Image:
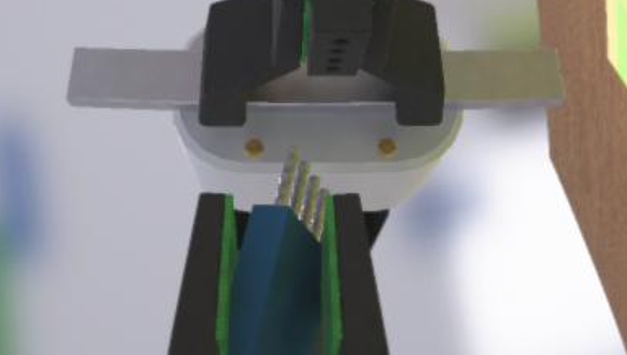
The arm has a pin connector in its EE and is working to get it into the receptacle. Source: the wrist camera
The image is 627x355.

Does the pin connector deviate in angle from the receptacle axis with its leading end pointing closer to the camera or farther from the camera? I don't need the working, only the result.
Farther

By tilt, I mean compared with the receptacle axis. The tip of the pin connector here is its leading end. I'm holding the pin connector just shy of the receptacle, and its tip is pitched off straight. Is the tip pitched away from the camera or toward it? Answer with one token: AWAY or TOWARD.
AWAY

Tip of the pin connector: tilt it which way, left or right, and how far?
11.1° to the left

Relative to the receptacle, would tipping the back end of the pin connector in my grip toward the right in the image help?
Yes

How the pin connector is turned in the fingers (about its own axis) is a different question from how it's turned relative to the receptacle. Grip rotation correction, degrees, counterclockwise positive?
-22.5°

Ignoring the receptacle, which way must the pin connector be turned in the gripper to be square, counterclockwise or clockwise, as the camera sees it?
It must be turned clockwise in the gripper.

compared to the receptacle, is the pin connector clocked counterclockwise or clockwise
counterclockwise

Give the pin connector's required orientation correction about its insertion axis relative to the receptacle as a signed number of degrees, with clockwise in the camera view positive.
24.3°

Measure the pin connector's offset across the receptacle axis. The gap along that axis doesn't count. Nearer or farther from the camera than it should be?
nearer

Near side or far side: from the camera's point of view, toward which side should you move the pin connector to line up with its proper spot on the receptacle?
Far side

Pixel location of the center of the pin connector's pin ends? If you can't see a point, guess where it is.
(310, 171)

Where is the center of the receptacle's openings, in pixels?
(336, 56)

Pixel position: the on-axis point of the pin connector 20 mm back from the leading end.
(285, 279)

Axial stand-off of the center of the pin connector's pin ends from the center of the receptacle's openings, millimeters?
22.0 mm

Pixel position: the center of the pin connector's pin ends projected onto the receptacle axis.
(339, 173)

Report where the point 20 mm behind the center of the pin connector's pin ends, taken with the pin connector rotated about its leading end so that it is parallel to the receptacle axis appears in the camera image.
(310, 287)

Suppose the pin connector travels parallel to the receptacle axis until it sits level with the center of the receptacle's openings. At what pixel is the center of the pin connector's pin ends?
(309, 50)
